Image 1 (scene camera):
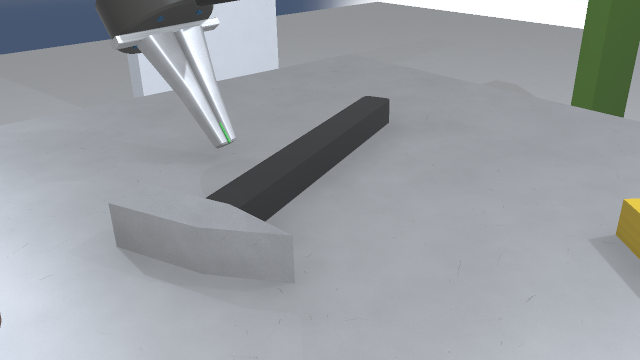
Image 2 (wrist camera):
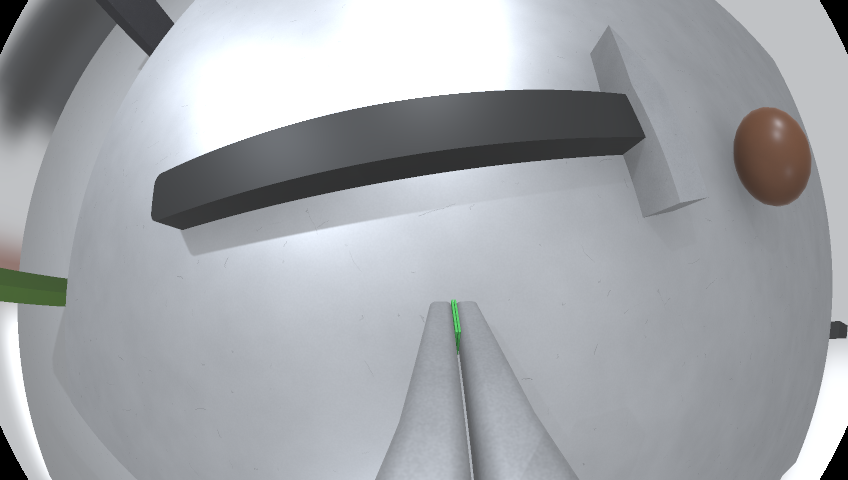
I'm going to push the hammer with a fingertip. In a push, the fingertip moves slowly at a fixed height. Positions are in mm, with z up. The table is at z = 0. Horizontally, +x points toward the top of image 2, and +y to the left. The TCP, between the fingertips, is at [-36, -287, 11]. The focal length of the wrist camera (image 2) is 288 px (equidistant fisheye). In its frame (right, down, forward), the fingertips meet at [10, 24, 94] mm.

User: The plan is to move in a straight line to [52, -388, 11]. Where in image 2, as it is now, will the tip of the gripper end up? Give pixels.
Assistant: [639, 117]

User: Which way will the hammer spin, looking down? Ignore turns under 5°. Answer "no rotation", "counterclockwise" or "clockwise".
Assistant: no rotation
